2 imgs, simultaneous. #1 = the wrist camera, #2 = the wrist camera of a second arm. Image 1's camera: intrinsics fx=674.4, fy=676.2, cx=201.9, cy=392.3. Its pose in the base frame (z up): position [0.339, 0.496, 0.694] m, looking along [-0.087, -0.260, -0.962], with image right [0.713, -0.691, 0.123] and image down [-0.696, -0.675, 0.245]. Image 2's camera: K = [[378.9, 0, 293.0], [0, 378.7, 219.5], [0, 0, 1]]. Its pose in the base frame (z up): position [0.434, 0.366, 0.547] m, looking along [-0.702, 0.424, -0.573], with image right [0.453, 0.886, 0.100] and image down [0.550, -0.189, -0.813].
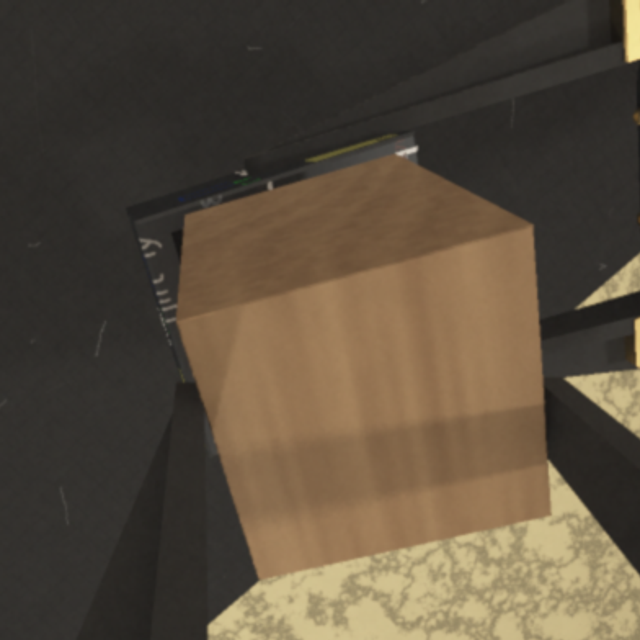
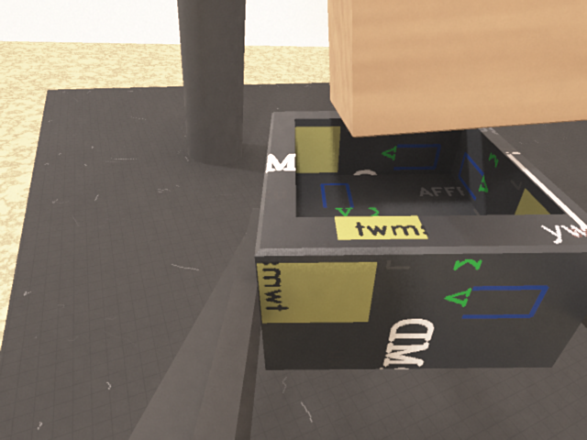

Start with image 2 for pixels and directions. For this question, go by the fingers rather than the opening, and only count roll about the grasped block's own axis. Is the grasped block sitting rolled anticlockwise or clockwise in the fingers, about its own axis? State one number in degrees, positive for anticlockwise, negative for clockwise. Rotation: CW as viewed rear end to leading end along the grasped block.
15

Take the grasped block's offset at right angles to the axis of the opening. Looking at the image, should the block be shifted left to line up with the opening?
Yes

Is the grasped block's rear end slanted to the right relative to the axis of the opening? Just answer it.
No

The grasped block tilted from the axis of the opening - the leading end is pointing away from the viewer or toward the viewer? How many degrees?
9 degrees toward

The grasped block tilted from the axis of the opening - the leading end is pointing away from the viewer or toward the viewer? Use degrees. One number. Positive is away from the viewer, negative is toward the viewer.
-9
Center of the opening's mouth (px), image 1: (300, 302)
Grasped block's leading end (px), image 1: (310, 284)
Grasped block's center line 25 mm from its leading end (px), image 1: (325, 317)
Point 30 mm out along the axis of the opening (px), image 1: (336, 329)
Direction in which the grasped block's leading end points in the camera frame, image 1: [0.00, -0.45, 0.89]
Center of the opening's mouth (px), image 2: (399, 155)
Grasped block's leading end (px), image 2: (439, 107)
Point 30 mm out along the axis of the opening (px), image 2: (418, 43)
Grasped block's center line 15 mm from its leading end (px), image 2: (444, 46)
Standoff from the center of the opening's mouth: 14.1 mm
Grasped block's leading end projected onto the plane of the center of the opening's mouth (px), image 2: (429, 155)
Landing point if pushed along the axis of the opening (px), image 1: (294, 274)

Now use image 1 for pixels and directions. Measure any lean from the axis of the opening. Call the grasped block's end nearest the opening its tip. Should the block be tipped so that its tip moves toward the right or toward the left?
Its tip should move toward the left.

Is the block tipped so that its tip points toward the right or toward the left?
Its tip points toward the right.
